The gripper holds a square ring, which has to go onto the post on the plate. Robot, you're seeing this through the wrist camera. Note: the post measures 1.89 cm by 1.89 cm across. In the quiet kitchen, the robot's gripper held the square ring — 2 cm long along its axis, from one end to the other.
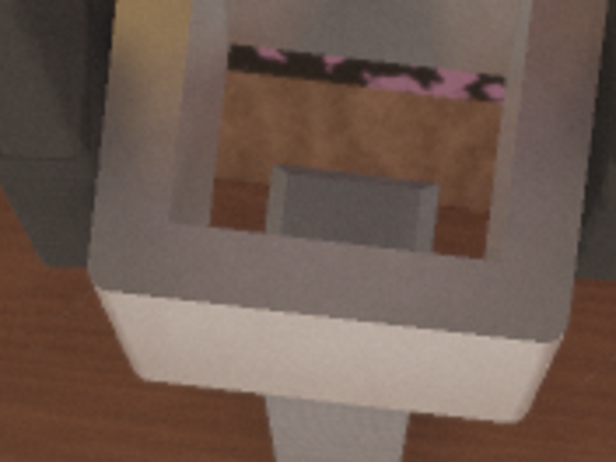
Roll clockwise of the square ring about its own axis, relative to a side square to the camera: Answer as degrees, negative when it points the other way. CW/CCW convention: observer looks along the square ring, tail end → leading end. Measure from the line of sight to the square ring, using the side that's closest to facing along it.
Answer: 6

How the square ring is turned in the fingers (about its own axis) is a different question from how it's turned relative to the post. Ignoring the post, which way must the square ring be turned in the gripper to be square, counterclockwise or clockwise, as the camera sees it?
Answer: It must be turned counterclockwise in the gripper.

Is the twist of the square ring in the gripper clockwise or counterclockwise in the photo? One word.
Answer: clockwise

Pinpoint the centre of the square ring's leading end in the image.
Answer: (351, 200)

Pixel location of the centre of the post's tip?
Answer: (346, 249)

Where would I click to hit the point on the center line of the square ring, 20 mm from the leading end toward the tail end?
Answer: (353, 75)

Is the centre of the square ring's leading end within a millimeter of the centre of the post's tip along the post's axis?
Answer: no

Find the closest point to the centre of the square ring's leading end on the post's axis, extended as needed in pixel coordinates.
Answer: (347, 200)

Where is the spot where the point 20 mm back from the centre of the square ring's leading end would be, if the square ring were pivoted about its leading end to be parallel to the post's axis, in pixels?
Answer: (354, 74)

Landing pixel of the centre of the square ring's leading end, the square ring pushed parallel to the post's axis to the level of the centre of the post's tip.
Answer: (350, 249)
